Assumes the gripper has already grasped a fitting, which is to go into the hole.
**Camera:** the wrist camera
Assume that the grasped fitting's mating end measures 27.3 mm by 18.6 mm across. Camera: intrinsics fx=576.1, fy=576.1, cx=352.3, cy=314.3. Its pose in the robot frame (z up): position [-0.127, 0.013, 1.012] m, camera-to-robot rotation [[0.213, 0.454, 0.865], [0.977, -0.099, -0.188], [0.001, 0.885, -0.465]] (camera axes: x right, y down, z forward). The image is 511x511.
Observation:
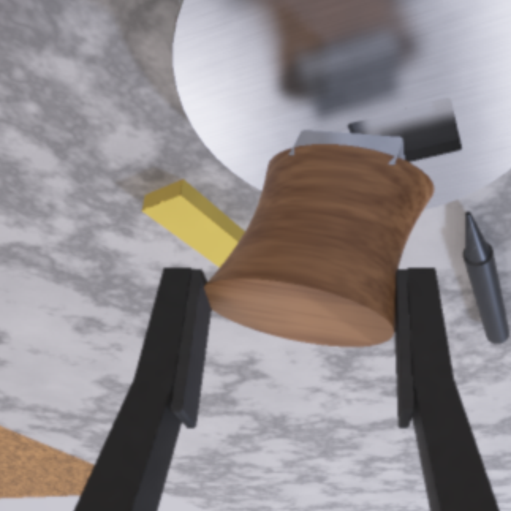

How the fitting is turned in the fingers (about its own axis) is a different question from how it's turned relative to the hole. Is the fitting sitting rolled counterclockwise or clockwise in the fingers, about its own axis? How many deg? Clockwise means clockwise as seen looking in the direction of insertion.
Counterclockwise, 6.9°

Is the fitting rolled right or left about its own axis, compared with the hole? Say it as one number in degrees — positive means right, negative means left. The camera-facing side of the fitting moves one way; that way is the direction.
11.1

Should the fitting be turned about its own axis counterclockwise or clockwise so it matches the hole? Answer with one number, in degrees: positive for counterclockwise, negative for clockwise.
11.1
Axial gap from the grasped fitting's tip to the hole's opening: 13.9 mm

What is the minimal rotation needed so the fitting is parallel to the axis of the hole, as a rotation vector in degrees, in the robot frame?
[-14, 9, 0]

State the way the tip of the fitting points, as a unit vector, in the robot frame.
[0.16, 0.24, -0.96]
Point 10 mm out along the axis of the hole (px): (407, 163)

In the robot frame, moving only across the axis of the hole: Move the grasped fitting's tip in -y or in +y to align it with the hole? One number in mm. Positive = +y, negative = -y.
13.0
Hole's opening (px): (406, 137)
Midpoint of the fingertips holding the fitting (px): (301, 281)
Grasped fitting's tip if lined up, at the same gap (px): (408, 174)
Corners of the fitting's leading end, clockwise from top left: (305, 129), (401, 137), (404, 190), (316, 181)
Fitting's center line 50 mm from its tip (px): (295, 308)
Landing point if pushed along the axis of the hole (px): (355, 122)

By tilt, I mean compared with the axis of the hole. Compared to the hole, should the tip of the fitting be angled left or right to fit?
Left.

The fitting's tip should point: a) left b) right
a
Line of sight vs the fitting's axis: 43.4°
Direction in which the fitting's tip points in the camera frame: [0.27, -0.80, 0.54]

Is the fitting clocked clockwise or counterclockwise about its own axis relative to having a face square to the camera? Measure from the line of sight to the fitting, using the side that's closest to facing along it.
Counterclockwise
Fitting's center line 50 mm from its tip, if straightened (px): (356, 327)

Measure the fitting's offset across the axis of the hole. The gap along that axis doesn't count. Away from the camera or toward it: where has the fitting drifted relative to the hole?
Toward it

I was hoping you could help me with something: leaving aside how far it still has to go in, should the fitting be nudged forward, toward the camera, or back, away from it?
back
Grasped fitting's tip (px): (356, 160)

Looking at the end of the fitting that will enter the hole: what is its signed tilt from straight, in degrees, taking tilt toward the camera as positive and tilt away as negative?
-7.2°

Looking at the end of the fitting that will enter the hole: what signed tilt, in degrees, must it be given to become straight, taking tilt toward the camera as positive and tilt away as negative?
7.2°
